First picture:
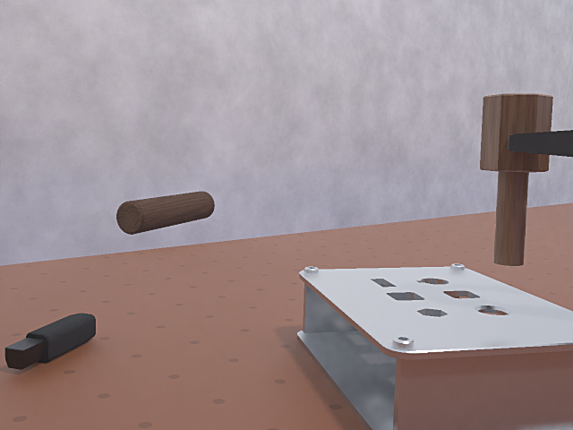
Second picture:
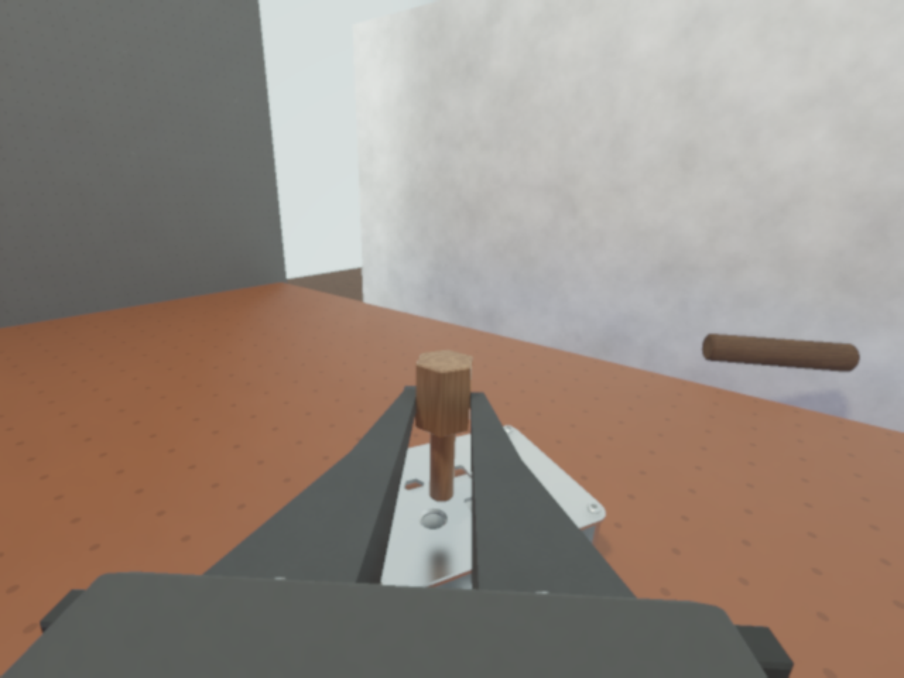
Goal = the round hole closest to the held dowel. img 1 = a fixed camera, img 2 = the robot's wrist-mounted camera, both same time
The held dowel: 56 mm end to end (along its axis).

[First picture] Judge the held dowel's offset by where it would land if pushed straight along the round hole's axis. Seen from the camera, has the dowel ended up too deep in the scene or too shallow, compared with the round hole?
Too deep

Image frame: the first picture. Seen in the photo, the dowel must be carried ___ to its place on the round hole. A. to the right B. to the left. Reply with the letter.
B

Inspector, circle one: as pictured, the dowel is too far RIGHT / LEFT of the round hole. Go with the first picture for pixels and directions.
Right
